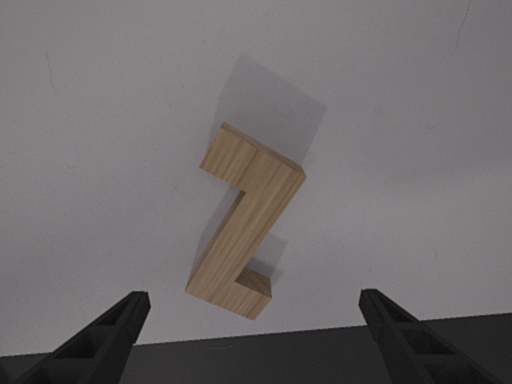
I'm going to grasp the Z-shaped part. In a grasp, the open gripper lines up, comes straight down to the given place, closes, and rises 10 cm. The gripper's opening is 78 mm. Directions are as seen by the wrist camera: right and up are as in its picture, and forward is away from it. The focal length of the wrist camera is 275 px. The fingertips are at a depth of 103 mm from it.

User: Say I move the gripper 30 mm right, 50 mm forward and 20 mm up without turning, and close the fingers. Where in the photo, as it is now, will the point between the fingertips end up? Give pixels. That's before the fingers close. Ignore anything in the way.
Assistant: [310, 227]

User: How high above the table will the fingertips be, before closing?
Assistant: 8 mm

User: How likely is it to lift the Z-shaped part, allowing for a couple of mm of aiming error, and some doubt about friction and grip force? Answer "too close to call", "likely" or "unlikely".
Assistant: unlikely

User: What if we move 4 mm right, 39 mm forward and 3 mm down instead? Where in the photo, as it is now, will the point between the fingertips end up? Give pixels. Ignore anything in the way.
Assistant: [263, 274]

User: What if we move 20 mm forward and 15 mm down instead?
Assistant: [255, 313]
